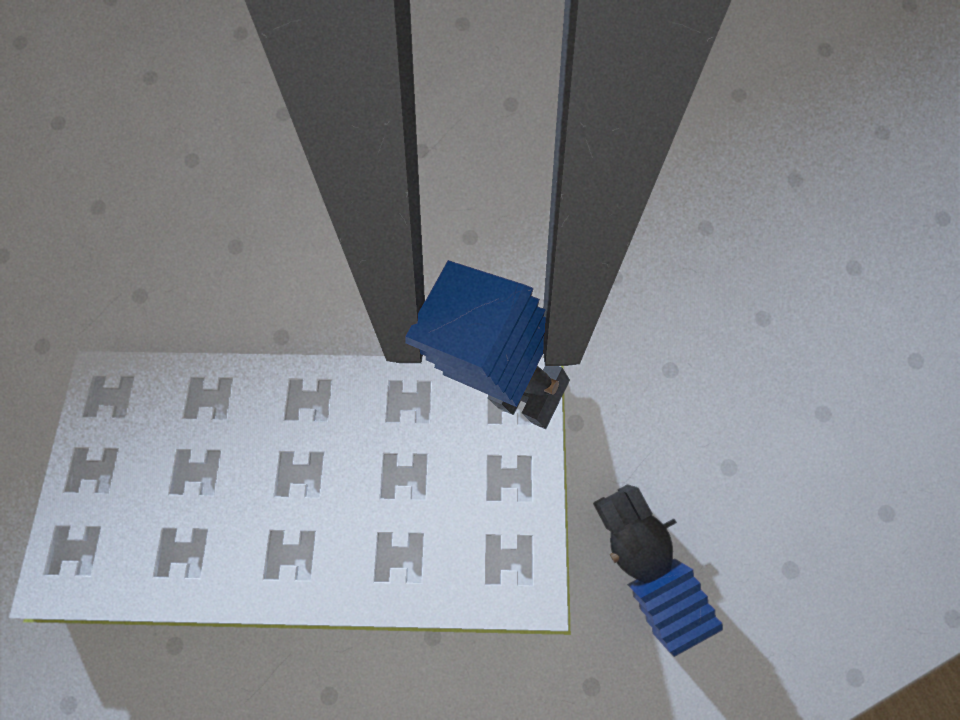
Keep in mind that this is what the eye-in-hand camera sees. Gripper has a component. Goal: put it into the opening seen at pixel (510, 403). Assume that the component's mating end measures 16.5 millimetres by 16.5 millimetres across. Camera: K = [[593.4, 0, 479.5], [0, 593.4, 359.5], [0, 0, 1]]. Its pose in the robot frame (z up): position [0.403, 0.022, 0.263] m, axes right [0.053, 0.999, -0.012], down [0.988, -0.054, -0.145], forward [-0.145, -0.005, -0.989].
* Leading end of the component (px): (534, 395)
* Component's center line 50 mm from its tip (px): (477, 327)
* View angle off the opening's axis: 15.0 degrees
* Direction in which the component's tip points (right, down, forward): [0.34, 0.36, 0.87]
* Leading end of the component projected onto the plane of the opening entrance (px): (523, 433)
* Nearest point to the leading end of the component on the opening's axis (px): (517, 357)
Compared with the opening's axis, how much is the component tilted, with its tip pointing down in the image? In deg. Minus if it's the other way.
3.6
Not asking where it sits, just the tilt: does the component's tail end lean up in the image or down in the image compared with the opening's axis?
Up
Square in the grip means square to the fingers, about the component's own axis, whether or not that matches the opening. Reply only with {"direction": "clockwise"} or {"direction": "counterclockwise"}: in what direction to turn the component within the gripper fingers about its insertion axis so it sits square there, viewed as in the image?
{"direction": "counterclockwise"}
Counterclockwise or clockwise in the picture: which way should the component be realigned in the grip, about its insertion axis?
counterclockwise
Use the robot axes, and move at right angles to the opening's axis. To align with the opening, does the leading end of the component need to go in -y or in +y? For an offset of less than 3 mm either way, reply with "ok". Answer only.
-y
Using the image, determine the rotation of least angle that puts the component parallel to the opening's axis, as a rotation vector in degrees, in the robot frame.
[-19, 5, -4]
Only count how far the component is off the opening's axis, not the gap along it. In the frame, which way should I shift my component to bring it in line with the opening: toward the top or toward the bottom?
top
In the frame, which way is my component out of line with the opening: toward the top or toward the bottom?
bottom
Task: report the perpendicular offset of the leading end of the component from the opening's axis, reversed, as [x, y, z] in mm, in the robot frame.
[-12.3, -4.4, -2.2]
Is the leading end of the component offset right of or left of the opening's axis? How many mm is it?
Right, 5 mm
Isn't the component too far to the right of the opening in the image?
Yes
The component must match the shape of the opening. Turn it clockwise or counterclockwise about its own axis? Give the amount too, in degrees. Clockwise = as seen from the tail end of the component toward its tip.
Counterclockwise, 27.1 degrees
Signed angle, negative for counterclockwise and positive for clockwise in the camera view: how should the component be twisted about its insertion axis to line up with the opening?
-27.1°
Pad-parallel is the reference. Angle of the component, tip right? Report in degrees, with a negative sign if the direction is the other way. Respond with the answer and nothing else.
19.5
